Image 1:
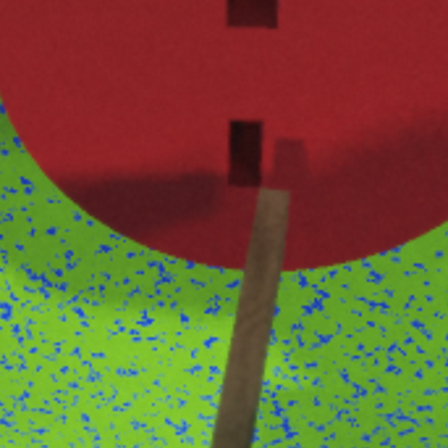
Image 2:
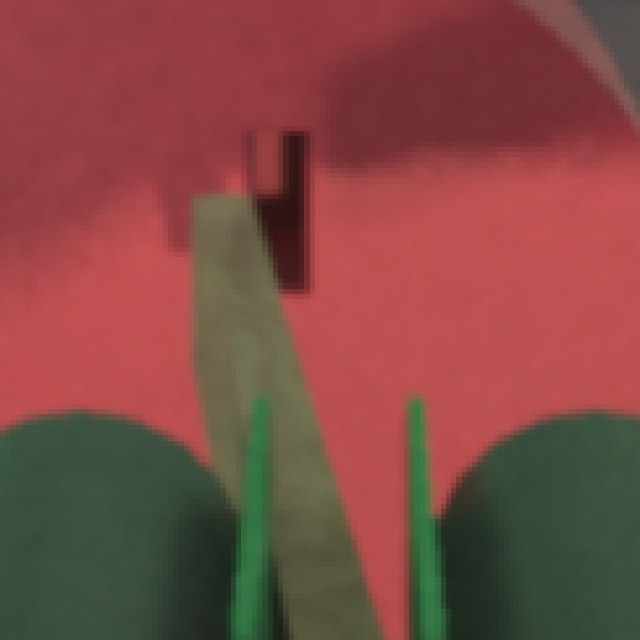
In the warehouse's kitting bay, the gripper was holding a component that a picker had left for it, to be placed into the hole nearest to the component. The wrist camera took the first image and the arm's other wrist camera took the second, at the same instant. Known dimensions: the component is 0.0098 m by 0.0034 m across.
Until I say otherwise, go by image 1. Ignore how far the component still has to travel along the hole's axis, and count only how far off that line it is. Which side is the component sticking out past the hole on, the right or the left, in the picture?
right
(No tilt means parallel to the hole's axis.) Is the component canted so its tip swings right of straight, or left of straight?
Right
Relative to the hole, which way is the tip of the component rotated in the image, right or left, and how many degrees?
Right, 8 degrees
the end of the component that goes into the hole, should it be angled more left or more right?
left
